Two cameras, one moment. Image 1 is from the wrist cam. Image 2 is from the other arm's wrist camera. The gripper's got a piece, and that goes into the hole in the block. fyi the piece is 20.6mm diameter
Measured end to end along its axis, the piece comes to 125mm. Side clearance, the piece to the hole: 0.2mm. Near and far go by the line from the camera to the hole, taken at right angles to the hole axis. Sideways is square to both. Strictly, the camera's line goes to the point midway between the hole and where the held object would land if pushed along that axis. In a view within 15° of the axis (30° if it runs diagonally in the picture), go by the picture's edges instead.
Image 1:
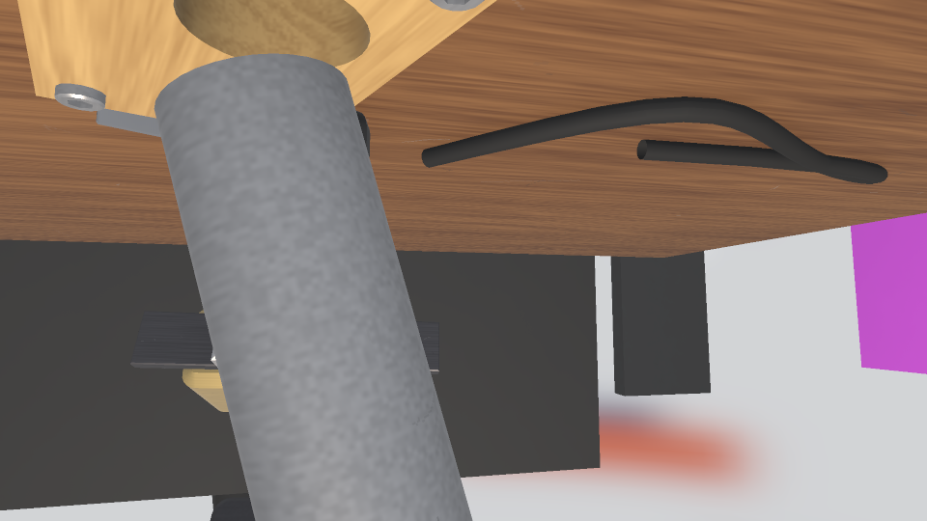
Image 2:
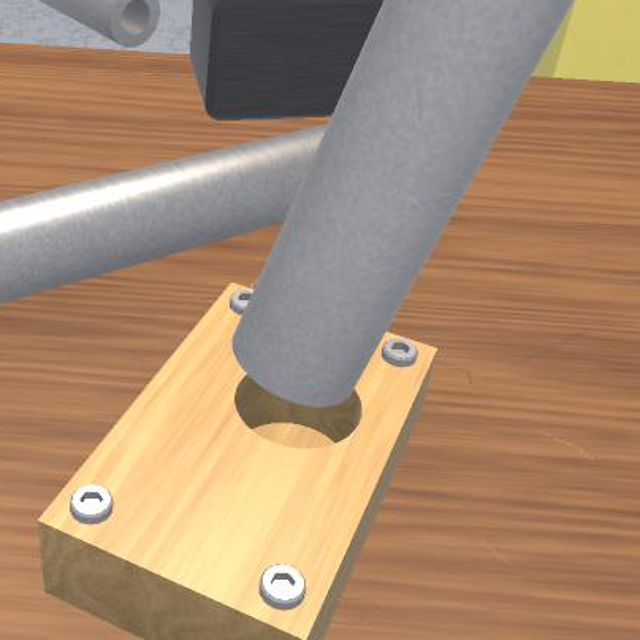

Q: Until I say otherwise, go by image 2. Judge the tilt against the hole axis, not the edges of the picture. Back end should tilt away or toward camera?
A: toward
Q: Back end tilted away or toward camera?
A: away
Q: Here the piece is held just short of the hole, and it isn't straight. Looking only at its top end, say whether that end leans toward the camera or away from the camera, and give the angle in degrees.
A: Away from the camera, 5°
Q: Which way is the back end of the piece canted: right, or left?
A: It's canted right.
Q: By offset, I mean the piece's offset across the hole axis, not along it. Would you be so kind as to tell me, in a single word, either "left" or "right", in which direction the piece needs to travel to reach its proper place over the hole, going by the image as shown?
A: right
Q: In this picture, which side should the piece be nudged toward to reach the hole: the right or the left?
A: It should be nudged toward the right.
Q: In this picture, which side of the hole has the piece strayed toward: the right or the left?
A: It has strayed toward the left.
